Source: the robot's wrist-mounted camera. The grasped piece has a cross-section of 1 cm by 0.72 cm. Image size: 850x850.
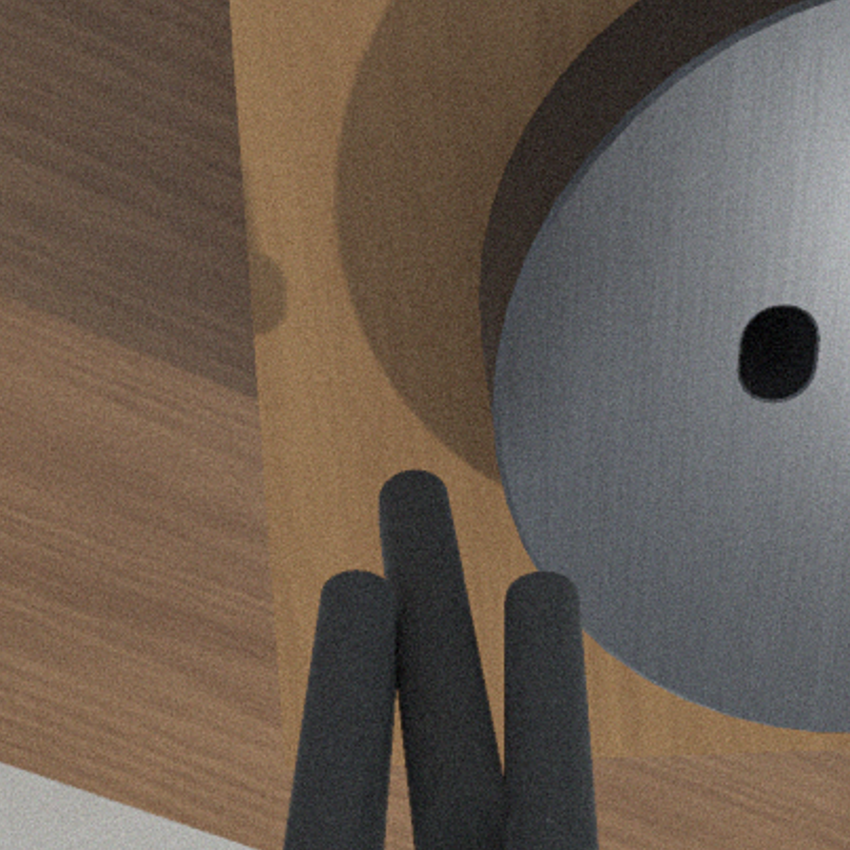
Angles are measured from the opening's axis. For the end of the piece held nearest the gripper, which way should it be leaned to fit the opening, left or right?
left

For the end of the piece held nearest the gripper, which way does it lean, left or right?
right

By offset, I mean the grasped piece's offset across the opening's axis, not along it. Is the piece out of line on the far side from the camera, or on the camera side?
On the far side from the camera, 6 mm.

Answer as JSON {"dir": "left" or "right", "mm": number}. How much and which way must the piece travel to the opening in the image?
{"dir": "right", "mm": 39}

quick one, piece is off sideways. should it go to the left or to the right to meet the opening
to the right

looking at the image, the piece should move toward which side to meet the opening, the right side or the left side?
the right side
